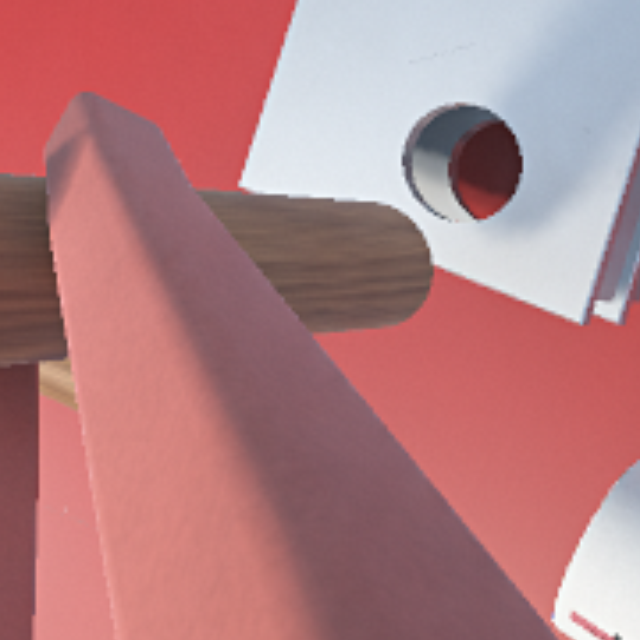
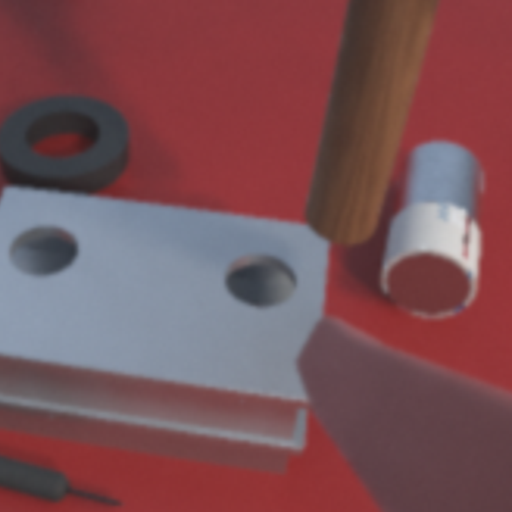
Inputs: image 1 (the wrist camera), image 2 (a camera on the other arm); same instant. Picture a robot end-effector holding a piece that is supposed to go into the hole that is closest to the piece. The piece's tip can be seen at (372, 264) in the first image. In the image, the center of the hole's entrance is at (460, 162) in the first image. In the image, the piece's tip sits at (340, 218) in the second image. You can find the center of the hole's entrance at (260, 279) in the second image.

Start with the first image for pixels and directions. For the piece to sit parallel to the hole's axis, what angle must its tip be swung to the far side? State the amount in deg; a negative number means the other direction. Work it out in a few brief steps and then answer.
If it were straight, the piece would be seen about 23° from end-on
It's seen about 24° from end-on
Its back end leans 24 - 23 = 1° to the far side, so its tip points to the near side
So: 1
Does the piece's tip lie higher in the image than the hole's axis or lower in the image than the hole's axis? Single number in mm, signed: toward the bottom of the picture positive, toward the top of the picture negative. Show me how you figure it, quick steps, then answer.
Tip at (372, 264), hole at (460, 162)
Gap along the axis ≈ 27.4 mm
Pushed straight in, it lands at (435, 268)
Its miss has a component of 109.4 px toward the bottom of the picture
Scale that way ≈ 5.59 px/mm
Offset = 109.4 / 5.59 = 19.6 mm
So: 19.6
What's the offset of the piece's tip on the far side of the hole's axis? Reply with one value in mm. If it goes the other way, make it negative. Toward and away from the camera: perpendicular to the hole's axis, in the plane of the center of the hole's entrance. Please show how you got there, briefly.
The first image: tip at (372, 264), hole at (460, 162)
The second image: tip at (340, 218), hole at (260, 279)
Let g be the gap along the axis, d the offset away from the first image's camera, and s the offset downward in the first image
s ≈ 19.6 mm
In the first image it looks 9.5 mm out along the axis: 0.34 g + 0.93 d - 0.11 s = 9.5
In the second image it looks 19.5 mm out along the axis: 0.68 g - 0.72 d + 0.13 s = 19.5
Solving: g = 27.5 mm, d = 2.5 mm
So: 2.5
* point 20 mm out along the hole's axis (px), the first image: (417, 151)
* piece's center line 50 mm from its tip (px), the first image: (210, 265)
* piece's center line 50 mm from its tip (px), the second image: (376, 69)
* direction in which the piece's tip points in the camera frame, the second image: [-0.07, 0.62, 0.78]
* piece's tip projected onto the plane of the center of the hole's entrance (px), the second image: (326, 285)
